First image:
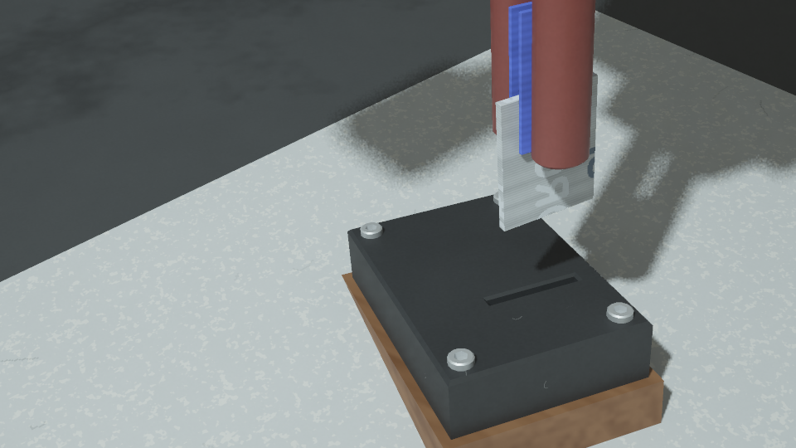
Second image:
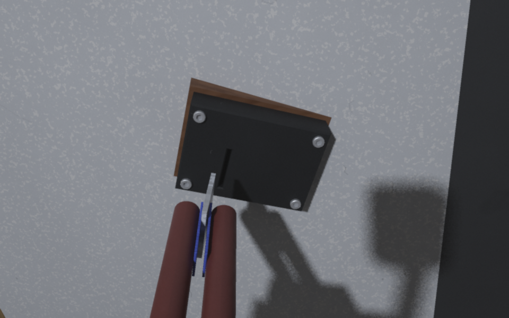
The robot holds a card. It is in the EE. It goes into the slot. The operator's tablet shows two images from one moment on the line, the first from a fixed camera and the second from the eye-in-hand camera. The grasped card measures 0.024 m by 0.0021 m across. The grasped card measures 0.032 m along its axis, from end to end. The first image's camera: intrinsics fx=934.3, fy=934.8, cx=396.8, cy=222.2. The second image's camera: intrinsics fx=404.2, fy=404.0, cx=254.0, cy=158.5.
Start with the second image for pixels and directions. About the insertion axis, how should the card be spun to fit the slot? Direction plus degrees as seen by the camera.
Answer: CW 5.4°
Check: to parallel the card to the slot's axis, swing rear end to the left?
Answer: no
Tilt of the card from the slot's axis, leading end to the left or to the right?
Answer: right
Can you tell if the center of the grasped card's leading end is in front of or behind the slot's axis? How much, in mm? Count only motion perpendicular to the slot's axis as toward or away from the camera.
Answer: 0.5 mm in front
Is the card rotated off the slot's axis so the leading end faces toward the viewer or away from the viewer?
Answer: away
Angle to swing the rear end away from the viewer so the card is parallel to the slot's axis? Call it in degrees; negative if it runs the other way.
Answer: +3.3
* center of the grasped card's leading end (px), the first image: [547, 213]
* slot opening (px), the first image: [533, 288]
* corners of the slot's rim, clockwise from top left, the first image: [486, 298], [574, 274], [578, 279], [490, 303]
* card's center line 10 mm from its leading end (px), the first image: [547, 176]
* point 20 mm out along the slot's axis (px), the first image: [533, 219]
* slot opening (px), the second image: [225, 169]
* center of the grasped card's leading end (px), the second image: [211, 194]
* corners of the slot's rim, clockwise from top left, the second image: [227, 149], [232, 150], [222, 188], [218, 187]
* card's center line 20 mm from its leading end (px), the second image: [205, 218]
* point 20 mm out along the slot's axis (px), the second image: [223, 190]
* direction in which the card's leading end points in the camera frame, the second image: [0.02, -0.45, 0.89]
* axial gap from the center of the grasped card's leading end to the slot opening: 24.7 mm
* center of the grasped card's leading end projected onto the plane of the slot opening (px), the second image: [213, 167]
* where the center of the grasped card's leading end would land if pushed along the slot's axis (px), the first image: [545, 301]
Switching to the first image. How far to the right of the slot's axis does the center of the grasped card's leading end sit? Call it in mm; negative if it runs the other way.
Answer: +3.1
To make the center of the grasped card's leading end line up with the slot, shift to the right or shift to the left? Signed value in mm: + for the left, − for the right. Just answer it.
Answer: +3.1
